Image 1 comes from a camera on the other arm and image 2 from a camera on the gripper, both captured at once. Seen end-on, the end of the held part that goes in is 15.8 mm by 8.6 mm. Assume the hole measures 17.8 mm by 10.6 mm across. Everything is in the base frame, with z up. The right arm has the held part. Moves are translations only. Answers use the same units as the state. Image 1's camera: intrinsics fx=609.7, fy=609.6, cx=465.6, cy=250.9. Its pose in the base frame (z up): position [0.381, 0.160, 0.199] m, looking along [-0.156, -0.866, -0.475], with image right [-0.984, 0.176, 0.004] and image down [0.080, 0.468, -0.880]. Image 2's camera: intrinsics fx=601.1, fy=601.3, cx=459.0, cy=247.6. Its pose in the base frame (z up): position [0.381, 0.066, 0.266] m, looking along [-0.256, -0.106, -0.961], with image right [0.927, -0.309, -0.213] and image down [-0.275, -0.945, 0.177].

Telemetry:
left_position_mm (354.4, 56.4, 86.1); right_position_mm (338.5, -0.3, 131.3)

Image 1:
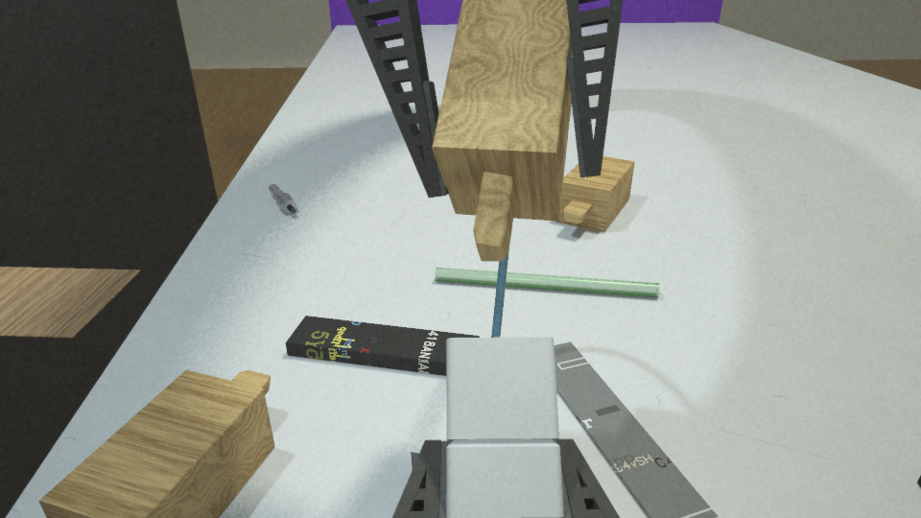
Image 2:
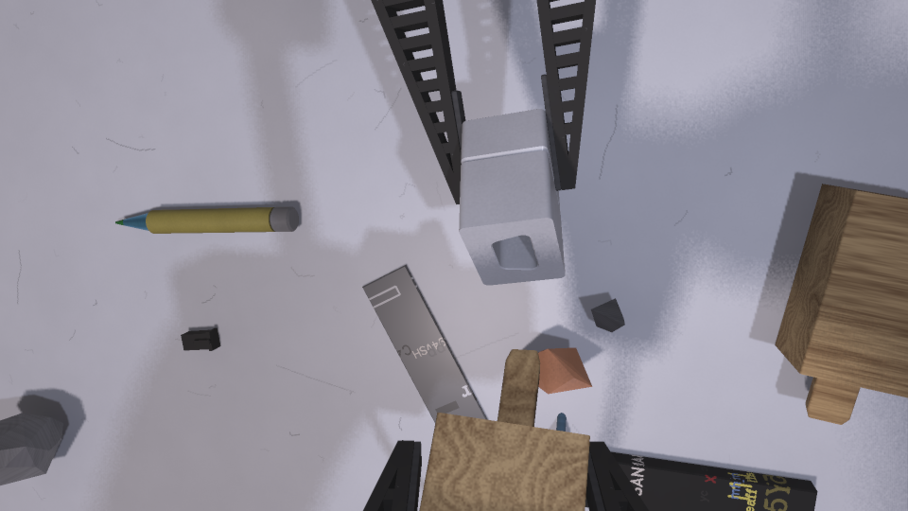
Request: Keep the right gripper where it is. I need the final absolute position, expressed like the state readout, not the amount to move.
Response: (338.5, -0.3, 131.3)
